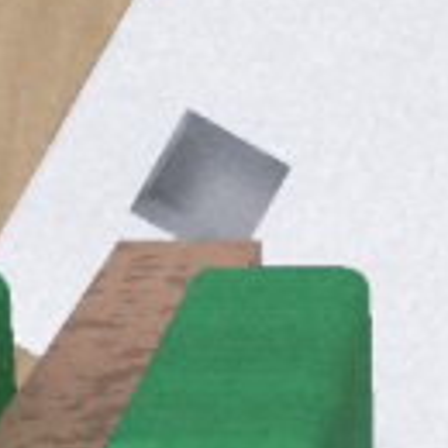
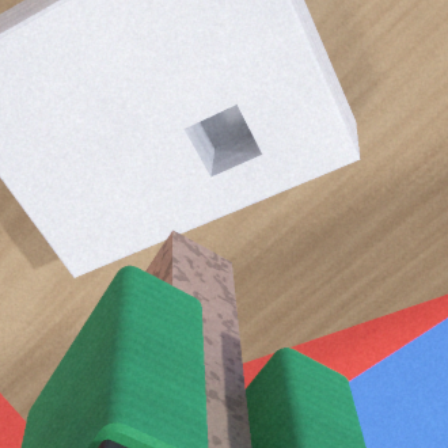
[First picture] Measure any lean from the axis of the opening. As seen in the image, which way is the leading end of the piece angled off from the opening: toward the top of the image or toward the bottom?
top

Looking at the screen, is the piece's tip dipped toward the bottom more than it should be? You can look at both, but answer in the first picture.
No

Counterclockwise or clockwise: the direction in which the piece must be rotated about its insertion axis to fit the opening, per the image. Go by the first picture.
clockwise

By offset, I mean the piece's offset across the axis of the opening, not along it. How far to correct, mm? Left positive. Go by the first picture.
4.4 mm

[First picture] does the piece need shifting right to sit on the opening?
no

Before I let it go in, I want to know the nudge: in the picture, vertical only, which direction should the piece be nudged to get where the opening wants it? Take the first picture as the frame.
Up
